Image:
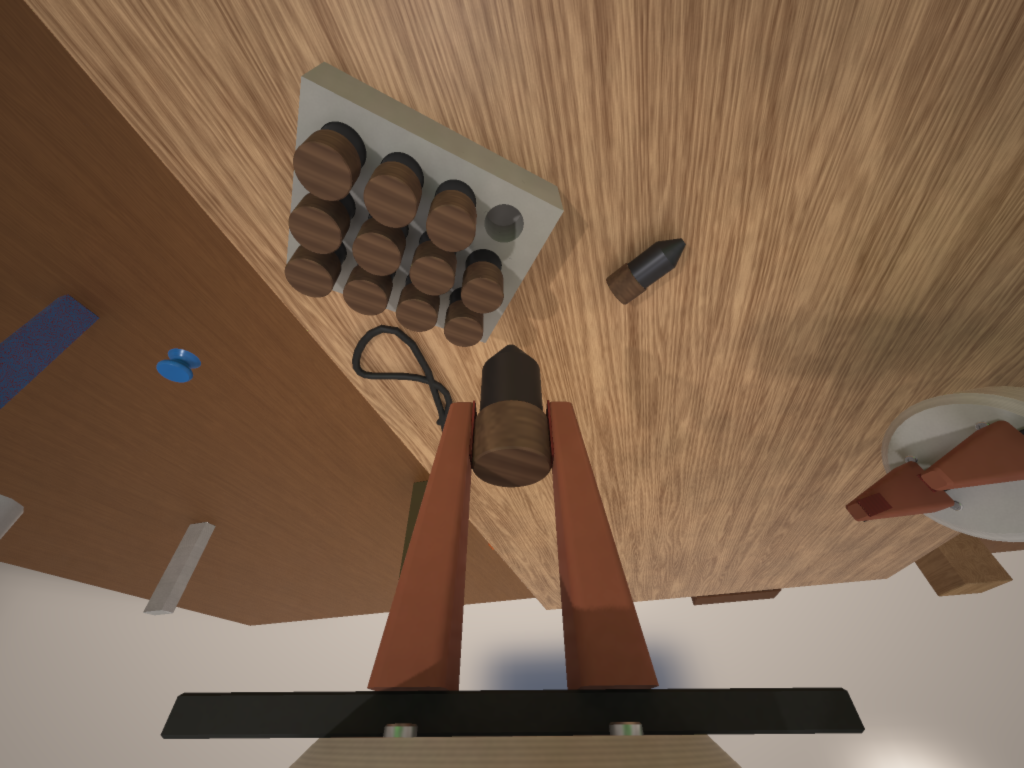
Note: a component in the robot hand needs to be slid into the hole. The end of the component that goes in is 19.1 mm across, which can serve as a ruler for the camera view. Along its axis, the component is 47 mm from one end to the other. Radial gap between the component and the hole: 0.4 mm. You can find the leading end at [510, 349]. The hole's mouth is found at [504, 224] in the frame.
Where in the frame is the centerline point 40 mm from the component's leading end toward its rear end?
[511, 446]
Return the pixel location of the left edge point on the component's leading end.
[504, 349]
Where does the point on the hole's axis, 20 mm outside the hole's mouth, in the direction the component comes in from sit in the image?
[504, 244]
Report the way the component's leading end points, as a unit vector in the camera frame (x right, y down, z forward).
[-0.01, -0.74, 0.67]
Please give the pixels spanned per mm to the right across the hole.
2.0
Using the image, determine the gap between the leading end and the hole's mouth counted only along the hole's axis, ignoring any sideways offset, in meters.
0.0900 m
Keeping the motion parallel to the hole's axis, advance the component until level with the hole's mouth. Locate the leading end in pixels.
[506, 227]
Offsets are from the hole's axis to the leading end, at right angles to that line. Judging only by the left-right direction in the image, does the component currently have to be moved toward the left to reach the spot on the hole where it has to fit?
Yes
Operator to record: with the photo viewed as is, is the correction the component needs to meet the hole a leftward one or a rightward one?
Leftward
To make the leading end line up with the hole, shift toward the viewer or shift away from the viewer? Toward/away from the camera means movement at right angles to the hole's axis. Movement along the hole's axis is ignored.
toward
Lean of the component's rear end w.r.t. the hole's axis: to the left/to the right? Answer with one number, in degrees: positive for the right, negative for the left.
-1
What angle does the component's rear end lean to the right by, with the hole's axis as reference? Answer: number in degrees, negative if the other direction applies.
-1
